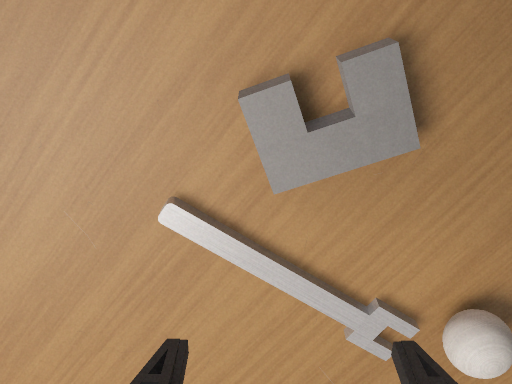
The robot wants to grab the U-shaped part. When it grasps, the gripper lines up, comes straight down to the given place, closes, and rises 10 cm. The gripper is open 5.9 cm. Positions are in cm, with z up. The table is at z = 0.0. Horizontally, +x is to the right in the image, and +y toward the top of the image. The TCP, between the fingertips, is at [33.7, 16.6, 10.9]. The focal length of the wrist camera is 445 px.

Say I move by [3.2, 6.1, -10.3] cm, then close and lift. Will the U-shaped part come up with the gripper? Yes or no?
Yes

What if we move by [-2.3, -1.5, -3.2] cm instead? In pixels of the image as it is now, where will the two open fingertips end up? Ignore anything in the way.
[141, 310] and [300, 311]

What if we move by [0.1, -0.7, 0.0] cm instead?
[192, 363] and [390, 365]
